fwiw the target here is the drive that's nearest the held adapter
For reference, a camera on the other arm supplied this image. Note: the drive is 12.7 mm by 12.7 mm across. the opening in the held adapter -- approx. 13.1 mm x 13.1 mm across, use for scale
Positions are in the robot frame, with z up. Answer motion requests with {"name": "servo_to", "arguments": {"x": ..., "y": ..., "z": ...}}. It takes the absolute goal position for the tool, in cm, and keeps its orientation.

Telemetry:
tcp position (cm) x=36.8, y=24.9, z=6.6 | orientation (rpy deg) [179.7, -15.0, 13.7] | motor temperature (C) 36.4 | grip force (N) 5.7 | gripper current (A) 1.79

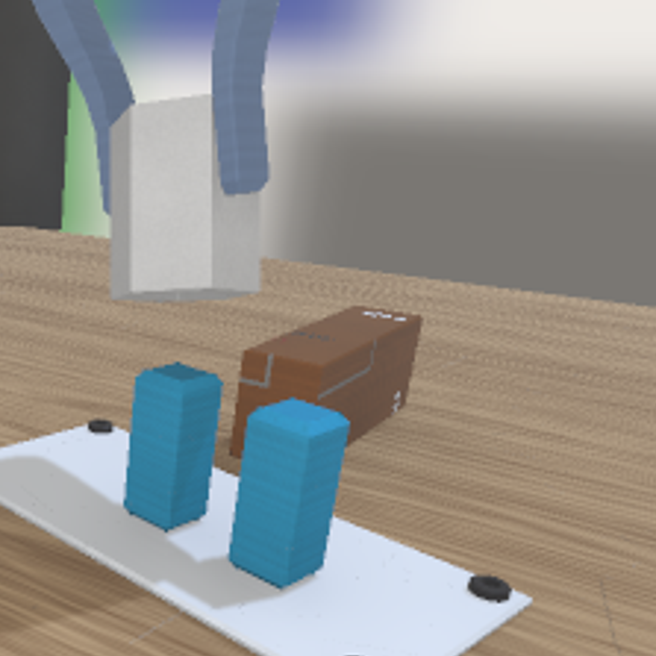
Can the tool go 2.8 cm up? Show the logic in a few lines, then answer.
Now at x=36.8, y=24.9, z=6.6
Move by x=0.0, y=0.0, z=2.8
x: 36.8 + 0.0 = 36.8
y: 24.9 + 0.0 = 24.9
z: 6.6 + 2.8 = 9.4
=> {"name": "servo_to", "arguments": {"x": 36.8, "y": 24.9, "z": 9.4}}
